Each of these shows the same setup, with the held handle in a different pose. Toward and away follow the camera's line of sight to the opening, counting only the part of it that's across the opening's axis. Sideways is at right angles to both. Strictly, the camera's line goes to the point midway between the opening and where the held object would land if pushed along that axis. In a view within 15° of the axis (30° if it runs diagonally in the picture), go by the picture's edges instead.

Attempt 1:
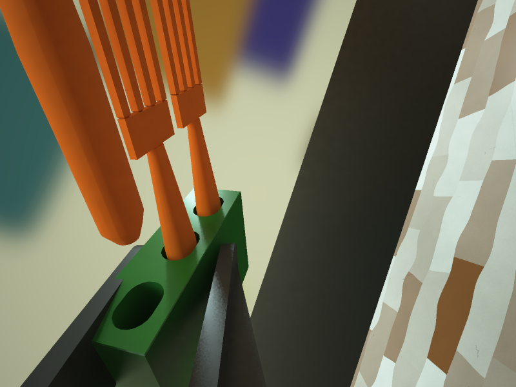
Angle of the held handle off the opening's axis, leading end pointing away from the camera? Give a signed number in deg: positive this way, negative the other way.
1

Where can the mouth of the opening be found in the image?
(138, 303)

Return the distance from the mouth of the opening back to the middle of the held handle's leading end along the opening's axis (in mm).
25 mm

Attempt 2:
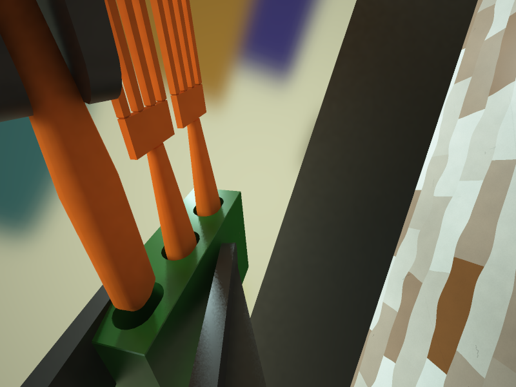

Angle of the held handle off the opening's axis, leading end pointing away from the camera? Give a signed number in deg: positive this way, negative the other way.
0

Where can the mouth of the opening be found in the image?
(138, 303)

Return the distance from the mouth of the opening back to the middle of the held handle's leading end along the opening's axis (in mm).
1 mm

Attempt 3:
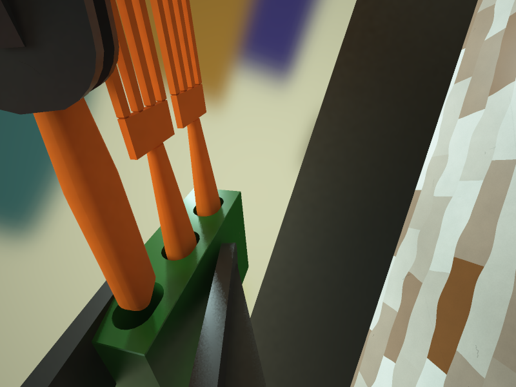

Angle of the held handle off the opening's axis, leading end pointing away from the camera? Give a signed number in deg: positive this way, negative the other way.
0

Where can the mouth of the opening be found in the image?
(138, 303)

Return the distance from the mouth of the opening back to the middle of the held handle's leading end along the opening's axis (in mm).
2 mm

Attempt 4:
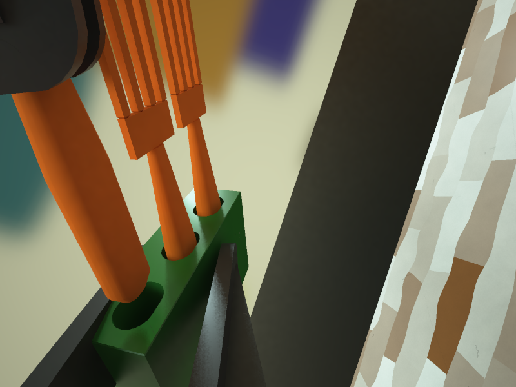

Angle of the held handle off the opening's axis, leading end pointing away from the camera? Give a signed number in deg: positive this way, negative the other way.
0

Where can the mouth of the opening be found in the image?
(138, 303)

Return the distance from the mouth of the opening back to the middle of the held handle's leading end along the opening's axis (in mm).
5 mm

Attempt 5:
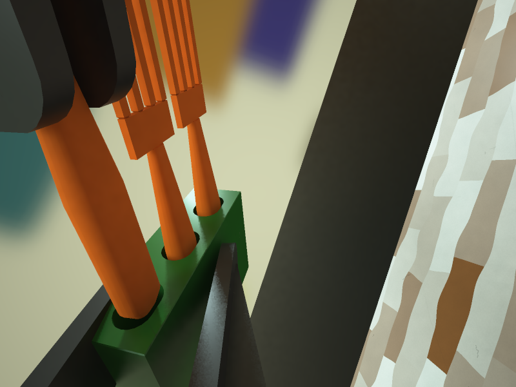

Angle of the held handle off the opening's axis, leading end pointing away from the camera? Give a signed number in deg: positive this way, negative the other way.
0

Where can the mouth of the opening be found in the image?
(138, 303)

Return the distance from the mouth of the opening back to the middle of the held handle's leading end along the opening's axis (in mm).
0 mm

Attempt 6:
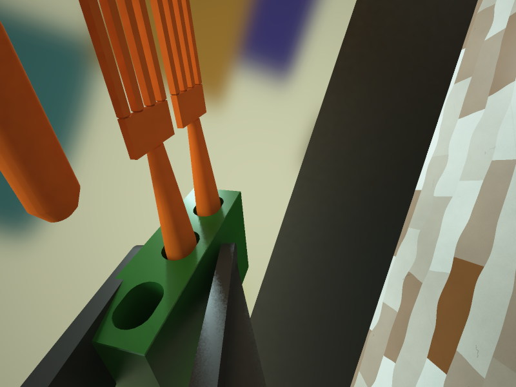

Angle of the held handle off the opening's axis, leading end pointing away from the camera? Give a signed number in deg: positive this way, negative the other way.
1

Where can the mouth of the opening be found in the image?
(138, 303)

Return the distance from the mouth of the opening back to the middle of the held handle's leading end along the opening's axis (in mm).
29 mm

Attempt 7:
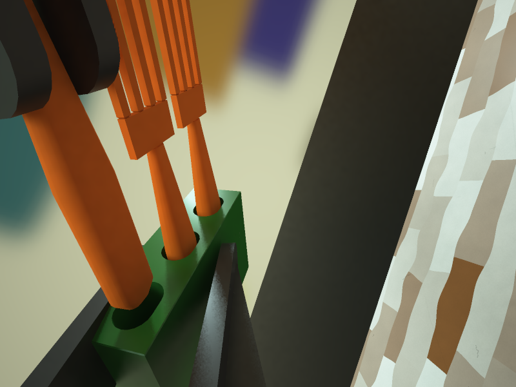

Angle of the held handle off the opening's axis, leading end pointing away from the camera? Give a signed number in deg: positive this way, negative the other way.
0

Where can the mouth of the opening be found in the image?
(138, 303)

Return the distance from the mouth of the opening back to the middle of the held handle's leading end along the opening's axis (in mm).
2 mm

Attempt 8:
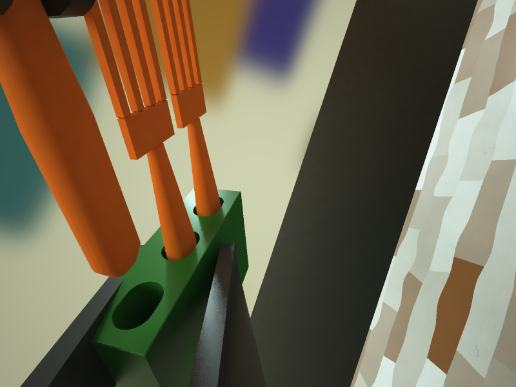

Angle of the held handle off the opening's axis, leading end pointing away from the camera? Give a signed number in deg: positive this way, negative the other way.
0

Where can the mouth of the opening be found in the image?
(138, 303)

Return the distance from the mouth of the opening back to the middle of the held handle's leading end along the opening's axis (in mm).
14 mm
